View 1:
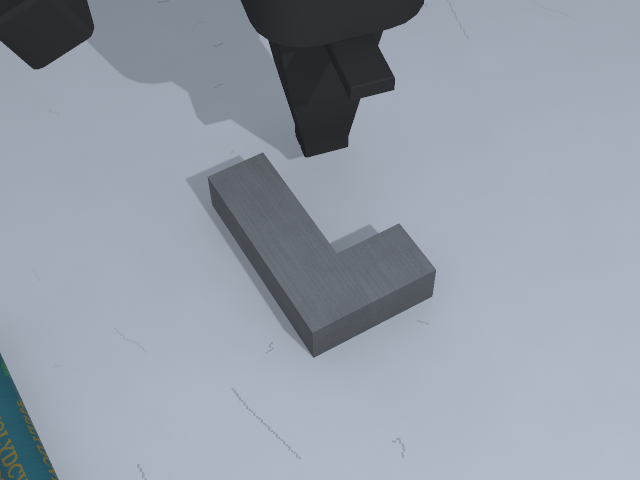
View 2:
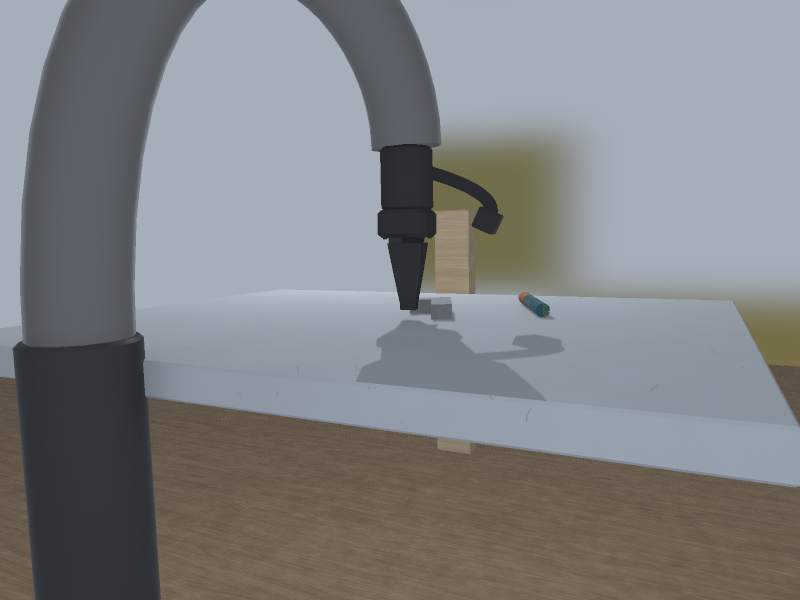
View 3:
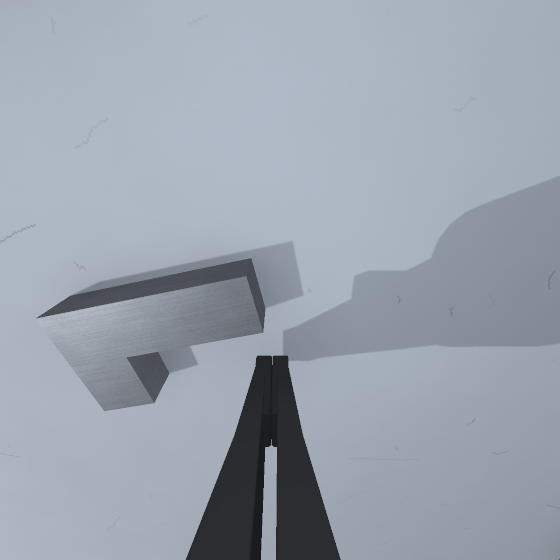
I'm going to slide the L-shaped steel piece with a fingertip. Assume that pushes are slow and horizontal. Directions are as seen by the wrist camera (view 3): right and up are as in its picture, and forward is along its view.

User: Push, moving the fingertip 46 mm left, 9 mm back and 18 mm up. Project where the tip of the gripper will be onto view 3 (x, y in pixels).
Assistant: [157, 332]

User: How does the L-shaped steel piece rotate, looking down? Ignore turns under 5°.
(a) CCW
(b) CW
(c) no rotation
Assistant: a
